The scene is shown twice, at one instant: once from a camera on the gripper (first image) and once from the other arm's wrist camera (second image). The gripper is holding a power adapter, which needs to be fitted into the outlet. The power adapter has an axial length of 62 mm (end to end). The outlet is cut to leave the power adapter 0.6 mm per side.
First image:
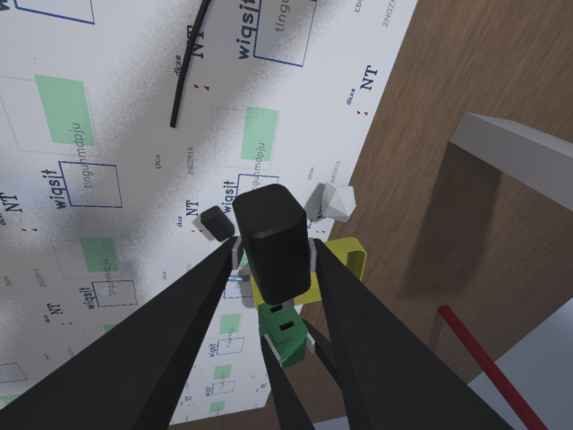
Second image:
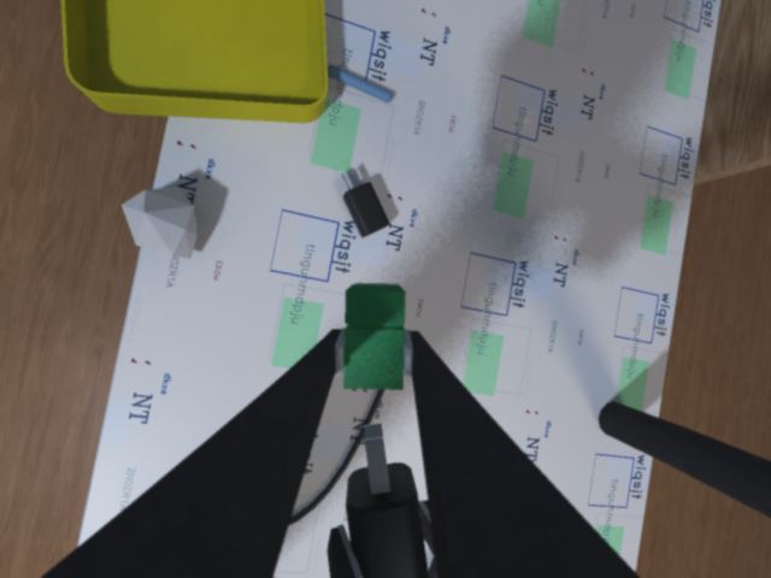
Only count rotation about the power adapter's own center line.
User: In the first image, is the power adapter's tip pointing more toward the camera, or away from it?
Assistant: away
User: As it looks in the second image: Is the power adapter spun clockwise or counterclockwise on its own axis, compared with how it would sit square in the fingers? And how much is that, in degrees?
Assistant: clockwise, 24°
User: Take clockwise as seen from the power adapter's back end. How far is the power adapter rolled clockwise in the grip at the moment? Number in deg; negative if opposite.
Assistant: -24
